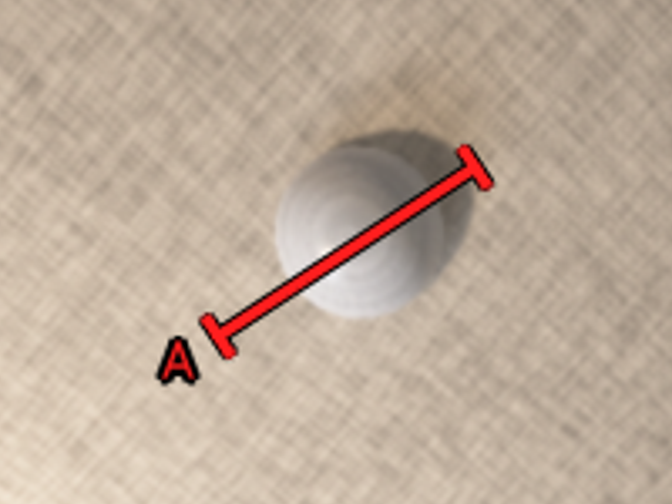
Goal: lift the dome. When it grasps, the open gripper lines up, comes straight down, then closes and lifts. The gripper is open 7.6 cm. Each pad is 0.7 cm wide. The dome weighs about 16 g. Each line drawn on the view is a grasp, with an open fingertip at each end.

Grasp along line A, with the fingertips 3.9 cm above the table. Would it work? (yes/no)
no
